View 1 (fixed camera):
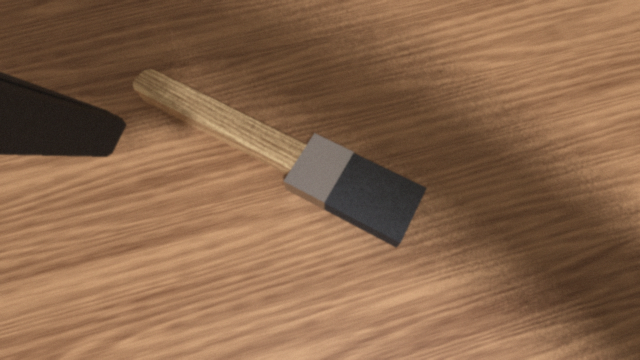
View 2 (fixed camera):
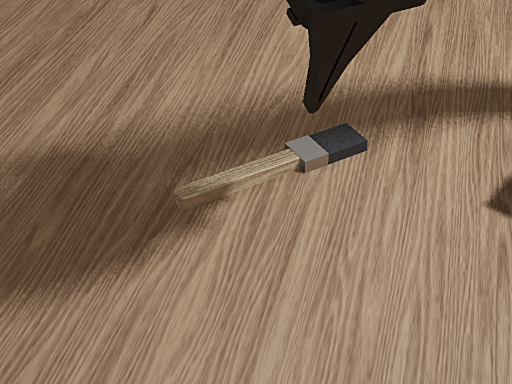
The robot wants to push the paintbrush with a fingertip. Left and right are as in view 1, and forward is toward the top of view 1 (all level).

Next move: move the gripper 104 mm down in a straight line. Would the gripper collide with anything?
Yes.
